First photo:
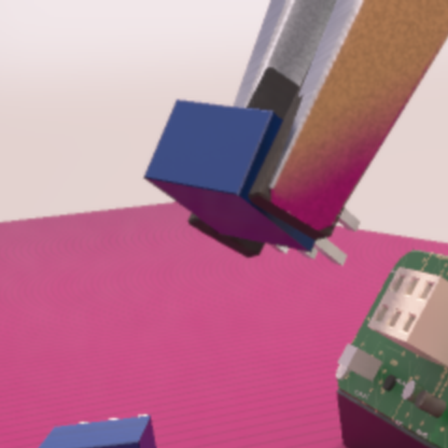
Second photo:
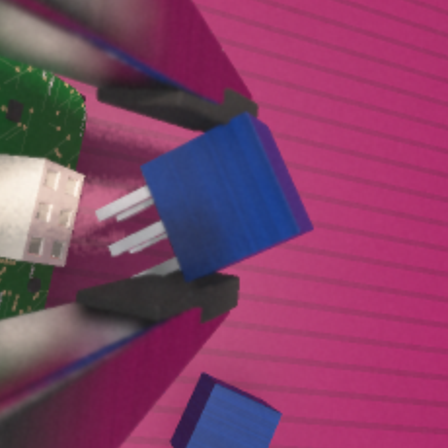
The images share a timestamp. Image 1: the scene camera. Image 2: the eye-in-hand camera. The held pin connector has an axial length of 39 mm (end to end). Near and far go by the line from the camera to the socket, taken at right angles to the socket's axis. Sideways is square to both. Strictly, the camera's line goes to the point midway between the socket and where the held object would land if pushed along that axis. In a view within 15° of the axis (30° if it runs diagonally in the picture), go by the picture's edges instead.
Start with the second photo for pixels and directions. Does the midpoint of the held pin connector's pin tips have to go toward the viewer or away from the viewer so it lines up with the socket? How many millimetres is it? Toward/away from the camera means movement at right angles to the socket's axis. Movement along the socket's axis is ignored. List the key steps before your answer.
The second photo: tip at [122, 249], socket at [55, 215]
The first photo: tip at [318, 237], socket at [402, 302]
Let g be the gap along the axis, d the offset away from the second photo's camera, and s the offset downward in the second photo
s ≈ 5.4 mm
In the second photo it looks 15.1 mm out along the axis: 0.79 g + 0.62 d - 0.02 s = 15.1
In the first photo it looks -2.9 mm across the axis (down is positive): 0.99 d + 0.15 s = -2.9
Solving: g = 22.2 mm, d = -3.7 mm
=> 3.7 mm away
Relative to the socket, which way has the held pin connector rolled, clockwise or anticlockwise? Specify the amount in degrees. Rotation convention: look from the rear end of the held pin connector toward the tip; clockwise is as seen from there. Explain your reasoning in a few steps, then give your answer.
Across its tip, its midline runs from [107, 211] to [137, 288]
Matched to the socket, that would run from [112, 211] to [133, 289]
So it's rolled about 11° anticlockwise
=> 11 degrees anticlockwise
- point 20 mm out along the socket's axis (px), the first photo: [328, 258]
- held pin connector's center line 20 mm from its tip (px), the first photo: [265, 193]
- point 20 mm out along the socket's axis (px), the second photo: [126, 225]
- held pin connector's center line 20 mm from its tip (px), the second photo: [200, 212]
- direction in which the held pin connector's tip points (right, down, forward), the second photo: [-0.87, 0.41, 0.26]
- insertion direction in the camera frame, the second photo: [-0.93, -0.11, 0.35]
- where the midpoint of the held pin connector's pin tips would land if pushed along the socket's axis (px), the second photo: [40, 236]
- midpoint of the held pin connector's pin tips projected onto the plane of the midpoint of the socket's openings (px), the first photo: [400, 286]
